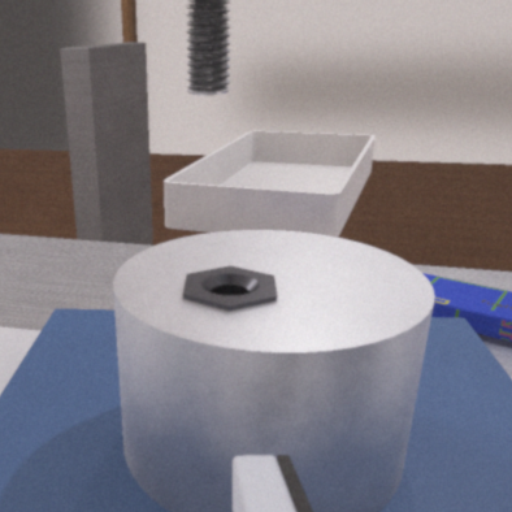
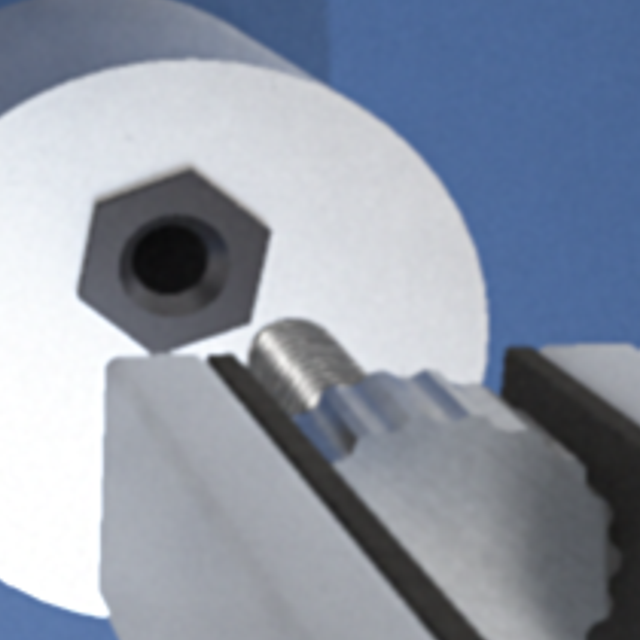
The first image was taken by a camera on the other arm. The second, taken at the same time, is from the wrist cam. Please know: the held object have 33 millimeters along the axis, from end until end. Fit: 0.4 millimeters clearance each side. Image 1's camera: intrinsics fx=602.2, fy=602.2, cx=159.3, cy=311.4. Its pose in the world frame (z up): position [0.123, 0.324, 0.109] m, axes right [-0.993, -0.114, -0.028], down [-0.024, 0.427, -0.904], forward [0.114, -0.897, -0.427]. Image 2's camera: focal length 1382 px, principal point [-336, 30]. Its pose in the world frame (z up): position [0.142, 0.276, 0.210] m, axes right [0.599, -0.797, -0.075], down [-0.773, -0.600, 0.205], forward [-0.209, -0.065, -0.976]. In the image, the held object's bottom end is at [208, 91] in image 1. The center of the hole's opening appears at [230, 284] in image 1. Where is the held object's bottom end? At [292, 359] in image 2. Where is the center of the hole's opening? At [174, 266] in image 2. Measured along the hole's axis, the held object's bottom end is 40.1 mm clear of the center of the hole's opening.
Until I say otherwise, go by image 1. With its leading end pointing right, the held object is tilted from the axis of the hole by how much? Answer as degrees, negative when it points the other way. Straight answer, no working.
0

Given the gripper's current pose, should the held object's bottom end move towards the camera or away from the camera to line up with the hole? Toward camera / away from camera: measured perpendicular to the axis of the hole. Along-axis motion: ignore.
away

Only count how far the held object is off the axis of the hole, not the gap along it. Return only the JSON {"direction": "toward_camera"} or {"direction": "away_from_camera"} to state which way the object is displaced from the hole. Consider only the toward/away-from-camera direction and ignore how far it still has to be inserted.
{"direction": "toward_camera"}

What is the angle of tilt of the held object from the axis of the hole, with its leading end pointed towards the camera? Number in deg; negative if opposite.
-5
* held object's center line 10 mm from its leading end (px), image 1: [208, 30]
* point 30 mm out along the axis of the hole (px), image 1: [233, 142]
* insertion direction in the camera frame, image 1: [0.03, 0.90, 0.43]
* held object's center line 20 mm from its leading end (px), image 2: [377, 467]
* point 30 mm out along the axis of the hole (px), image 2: [266, 386]
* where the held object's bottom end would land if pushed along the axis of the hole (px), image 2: [161, 204]
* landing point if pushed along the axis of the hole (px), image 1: [207, 294]
